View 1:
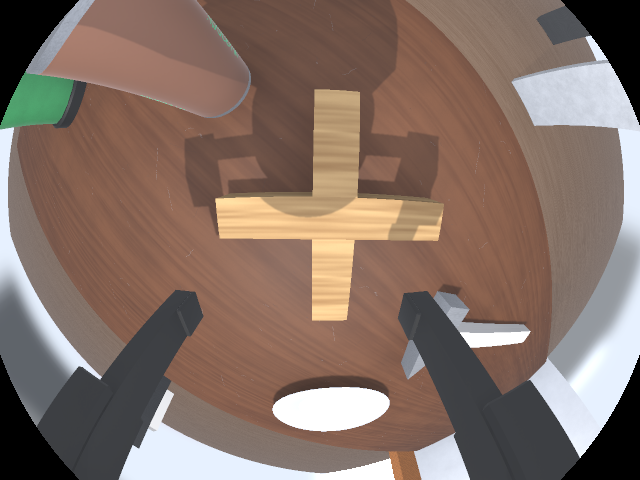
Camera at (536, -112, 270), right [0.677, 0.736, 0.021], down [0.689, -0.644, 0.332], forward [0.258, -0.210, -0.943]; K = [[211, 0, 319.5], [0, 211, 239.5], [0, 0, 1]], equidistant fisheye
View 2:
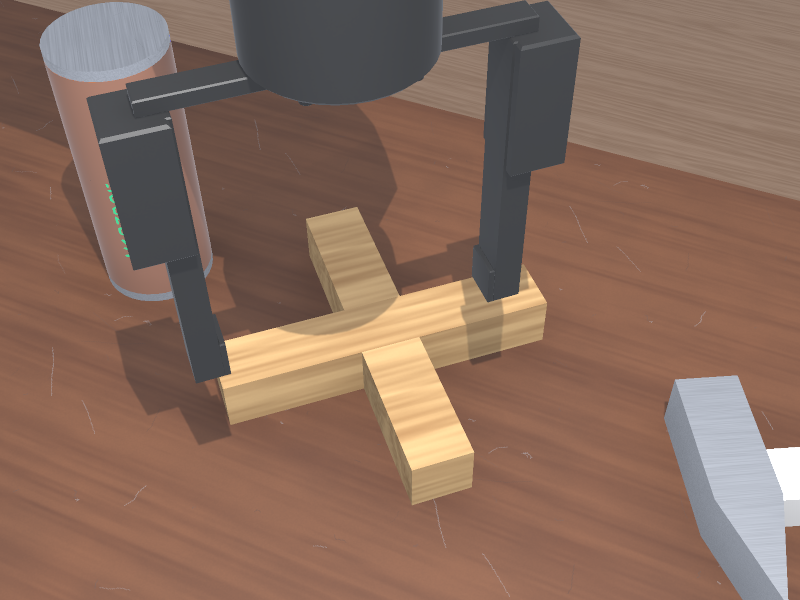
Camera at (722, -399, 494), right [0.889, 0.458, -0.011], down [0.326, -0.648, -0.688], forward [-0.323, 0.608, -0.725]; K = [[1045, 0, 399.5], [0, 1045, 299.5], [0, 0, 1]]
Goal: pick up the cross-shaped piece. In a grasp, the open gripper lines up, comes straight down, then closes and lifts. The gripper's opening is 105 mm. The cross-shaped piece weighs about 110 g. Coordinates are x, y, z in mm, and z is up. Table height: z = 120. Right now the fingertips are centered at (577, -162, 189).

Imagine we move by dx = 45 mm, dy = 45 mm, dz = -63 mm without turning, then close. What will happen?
A finger hits the cross-shaped piece on the way in.

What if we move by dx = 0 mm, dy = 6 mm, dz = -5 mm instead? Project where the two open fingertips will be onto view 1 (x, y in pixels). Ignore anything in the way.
(208, 293) and (406, 293)

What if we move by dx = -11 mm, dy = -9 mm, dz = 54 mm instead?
(123, 370) and (410, 403)
